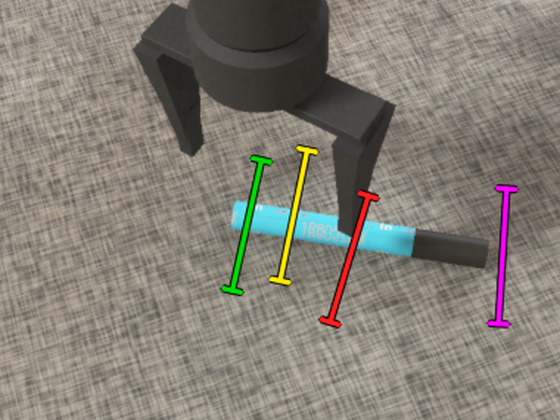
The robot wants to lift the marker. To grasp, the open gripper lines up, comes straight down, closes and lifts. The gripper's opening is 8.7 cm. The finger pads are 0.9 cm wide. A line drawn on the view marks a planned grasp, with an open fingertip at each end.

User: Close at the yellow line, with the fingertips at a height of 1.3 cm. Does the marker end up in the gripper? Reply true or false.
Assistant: false
